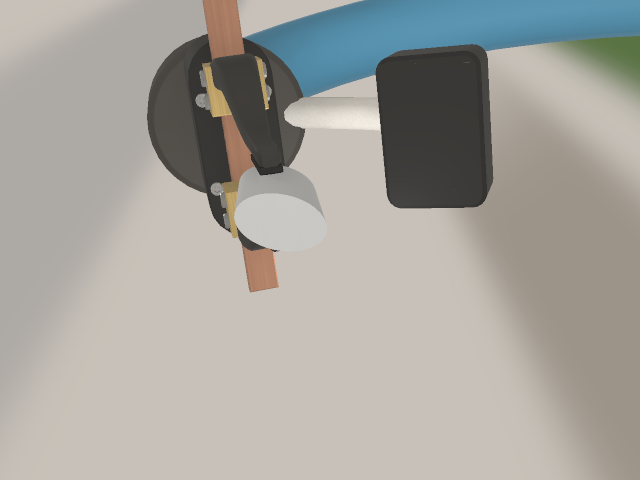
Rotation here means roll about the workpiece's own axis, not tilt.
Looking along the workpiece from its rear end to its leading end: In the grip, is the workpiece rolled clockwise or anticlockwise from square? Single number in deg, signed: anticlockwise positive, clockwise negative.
20
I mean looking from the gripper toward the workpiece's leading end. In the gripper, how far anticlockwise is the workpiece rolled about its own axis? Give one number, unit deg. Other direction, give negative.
20
